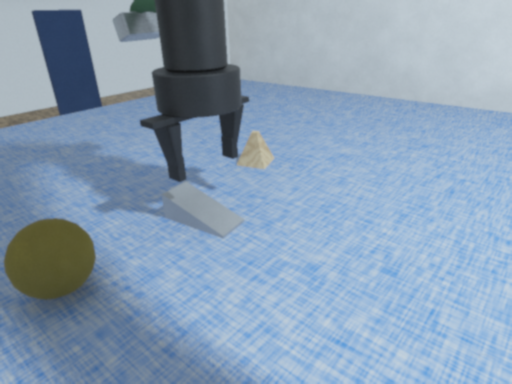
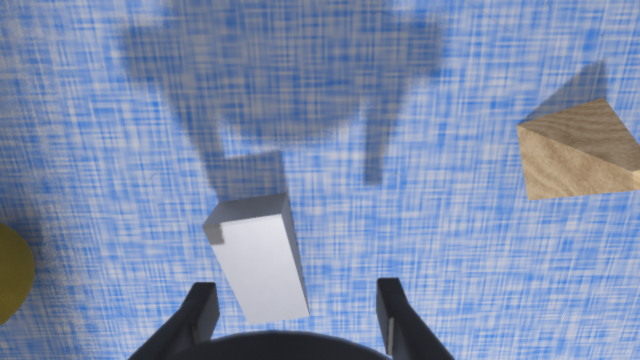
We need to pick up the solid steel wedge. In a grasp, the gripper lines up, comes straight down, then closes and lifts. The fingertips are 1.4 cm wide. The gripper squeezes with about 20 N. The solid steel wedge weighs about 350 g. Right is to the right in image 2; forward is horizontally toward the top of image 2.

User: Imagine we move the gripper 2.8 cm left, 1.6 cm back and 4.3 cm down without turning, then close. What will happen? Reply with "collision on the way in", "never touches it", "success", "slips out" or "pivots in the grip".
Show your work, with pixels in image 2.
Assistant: Open fingertips: [190, 273] and [309, 270]
Their height above the table: 0.7 cm
Way in: clear.
The fingers overlap it by 1.1 cm from their tips.
Width at the pads: 3.5 cm
Once gripped, the pads press on it head-on.
Weight: about 350 g
Center of mass: [260, 253], 1.3 cm horizontally from the middle of where it's gripped
The pads can hold that.
Answer: success

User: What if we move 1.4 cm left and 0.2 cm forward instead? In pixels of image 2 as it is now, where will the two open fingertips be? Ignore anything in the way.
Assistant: [183, 294] and [342, 290]
